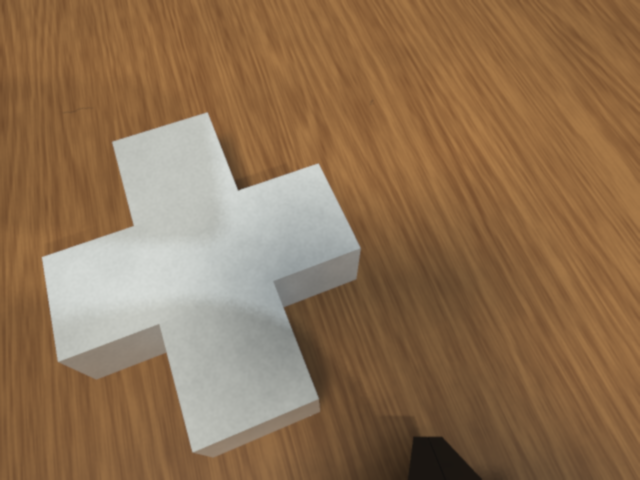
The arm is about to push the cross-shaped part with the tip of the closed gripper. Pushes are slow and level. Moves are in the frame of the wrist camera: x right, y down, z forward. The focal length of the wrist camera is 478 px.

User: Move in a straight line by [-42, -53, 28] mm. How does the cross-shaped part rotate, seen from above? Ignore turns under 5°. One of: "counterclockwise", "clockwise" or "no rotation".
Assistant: counterclockwise
